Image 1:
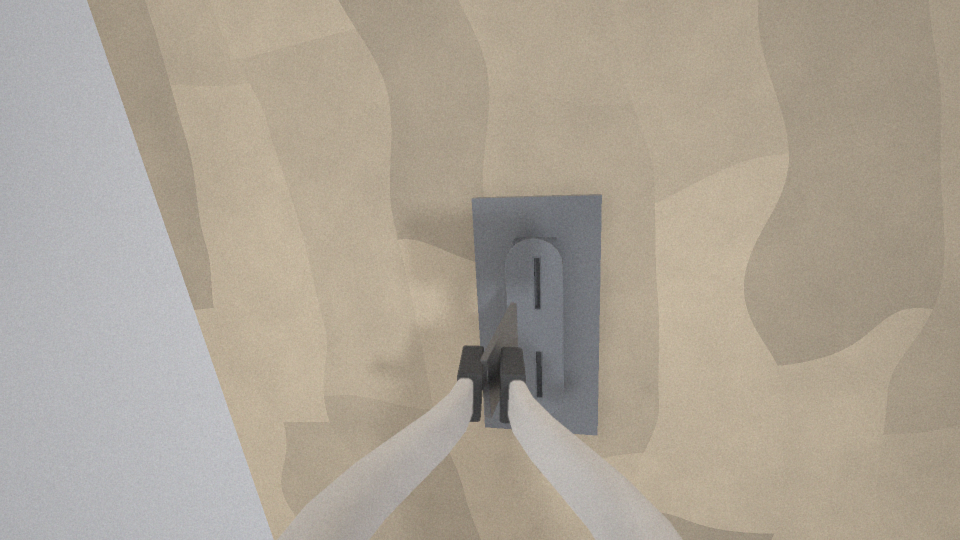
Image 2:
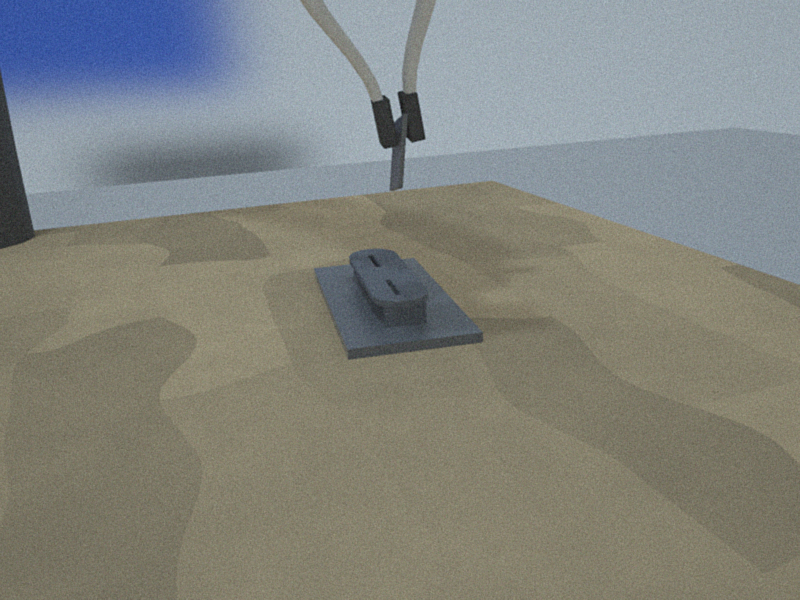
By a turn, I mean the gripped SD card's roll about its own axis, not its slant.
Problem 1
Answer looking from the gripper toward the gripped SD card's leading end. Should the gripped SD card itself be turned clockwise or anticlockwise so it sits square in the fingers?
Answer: Clockwise
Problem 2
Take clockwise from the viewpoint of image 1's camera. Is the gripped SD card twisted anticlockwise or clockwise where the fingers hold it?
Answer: Anticlockwise
